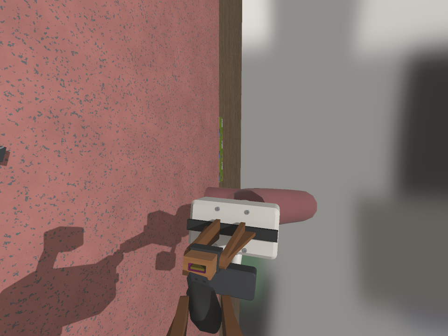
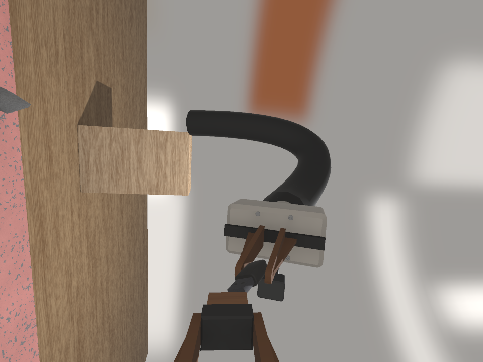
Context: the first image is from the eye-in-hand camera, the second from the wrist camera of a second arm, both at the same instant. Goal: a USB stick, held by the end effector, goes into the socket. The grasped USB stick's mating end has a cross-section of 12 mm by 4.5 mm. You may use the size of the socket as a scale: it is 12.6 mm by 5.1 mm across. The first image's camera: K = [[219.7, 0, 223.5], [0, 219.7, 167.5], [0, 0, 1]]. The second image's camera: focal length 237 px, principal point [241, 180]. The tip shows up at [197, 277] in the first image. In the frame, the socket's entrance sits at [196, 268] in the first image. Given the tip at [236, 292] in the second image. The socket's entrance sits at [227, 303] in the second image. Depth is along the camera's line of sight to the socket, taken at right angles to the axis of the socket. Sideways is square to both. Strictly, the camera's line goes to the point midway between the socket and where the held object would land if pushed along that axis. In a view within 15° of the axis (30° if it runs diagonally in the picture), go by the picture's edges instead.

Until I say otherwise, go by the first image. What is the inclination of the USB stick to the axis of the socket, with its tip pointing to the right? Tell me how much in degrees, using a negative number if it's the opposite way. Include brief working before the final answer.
Tip at [197, 277]
30 mm back along its center line: [207, 317]
If it were straight, that would be at [173, 307]
The difference has a component of 33.4 px to the right
At about 2.25 px/mm, that's 33.4 / 2.25 = 14.8 mm
Its back end leans asin(14.8 / 30) = 30° that way, so its tip points to the left
Answer: -30

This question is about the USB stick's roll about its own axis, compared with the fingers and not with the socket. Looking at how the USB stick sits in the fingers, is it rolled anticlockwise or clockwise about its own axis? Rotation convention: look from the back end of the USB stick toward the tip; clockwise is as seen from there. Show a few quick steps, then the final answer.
Across its tip, its midline runs from [188, 274] to [205, 280]
Square in the fingers, that would run from [186, 279] to [206, 276]
So it's rolled about 27° clockwise
Answer: clockwise

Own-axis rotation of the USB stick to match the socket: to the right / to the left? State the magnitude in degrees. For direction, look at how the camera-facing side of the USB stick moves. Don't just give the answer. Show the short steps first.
Across its tip, its midline runs from [188, 274] to [205, 280]
Matched to the socket, that would run from [186, 278] to [206, 276]
So it's rolled about 25° to the right
Answer: left, 25°

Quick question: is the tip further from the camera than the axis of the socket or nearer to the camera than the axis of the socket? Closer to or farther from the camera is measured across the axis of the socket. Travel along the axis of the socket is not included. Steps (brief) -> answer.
The first image: tip at [197, 277], socket at [196, 268]
The second image: tip at [236, 292], socket at [227, 303]
Let g be the gap along the axis, d the offset away from the first image's camera, and s the offset to the right in the first image
s ≈ 3.9 mm
In the first image it looks 3.6 mm out along the axis: 0.51 g + 0.86 d - 0.02 s = 3.6
In the second image it looks 5.1 mm across the axis (right is positive): -0.58 d + 0.82 s = 5.1
Solving: g = 12.7 mm, d = -3.3 mm
Answer: nearer
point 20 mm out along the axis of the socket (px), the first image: [184, 282]
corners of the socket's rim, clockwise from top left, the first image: [188, 262], [206, 265], [205, 273], [187, 270]
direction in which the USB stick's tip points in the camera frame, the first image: [-0.28, -0.14, 0.95]
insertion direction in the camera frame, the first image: [0.24, 0.03, 0.97]
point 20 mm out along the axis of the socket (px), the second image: [227, 285]
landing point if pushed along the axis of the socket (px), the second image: [236, 304]
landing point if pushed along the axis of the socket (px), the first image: [204, 268]
